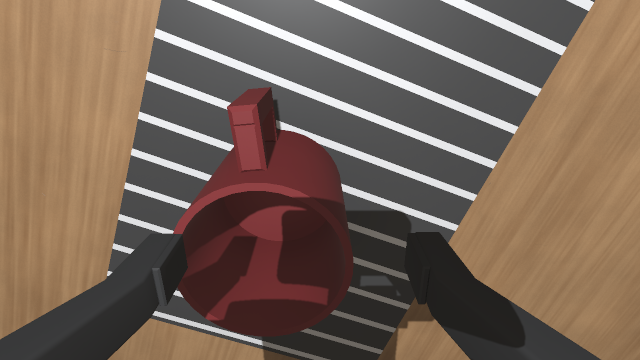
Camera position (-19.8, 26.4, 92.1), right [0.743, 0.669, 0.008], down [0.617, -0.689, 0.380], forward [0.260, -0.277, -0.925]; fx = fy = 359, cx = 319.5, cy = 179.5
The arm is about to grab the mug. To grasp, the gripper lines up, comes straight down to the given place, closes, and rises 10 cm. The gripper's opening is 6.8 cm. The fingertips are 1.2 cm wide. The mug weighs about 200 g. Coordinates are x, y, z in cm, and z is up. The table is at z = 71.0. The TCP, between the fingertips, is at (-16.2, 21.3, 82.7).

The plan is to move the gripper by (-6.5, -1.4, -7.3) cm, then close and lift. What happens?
A finger hits the mug on the way in.
